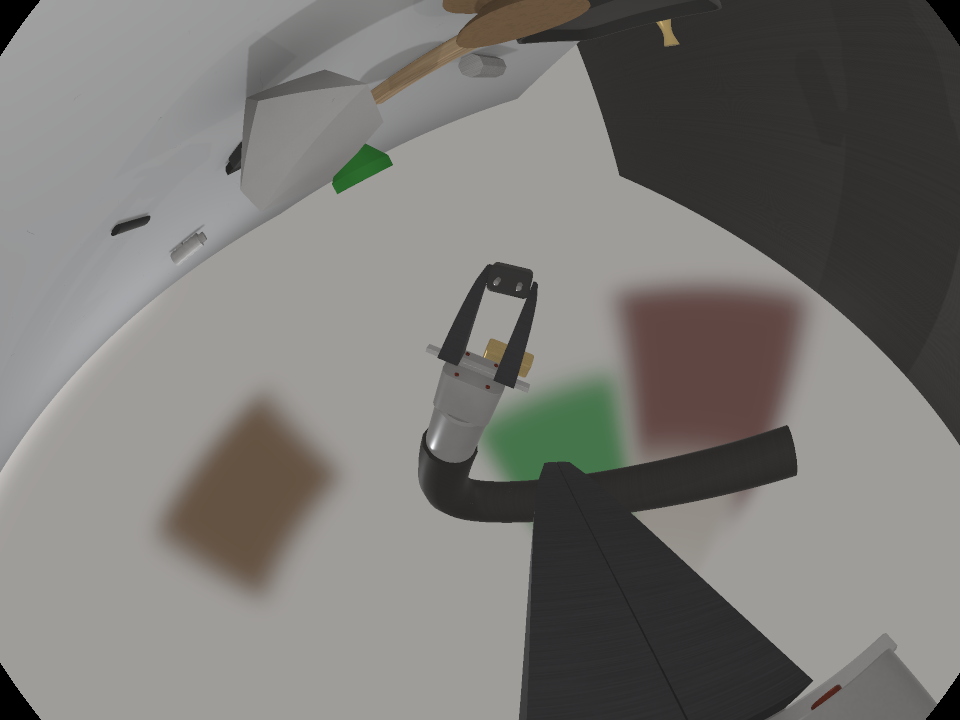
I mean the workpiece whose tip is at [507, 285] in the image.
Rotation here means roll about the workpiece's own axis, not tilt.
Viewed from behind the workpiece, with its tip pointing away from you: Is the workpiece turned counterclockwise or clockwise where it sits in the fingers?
clockwise
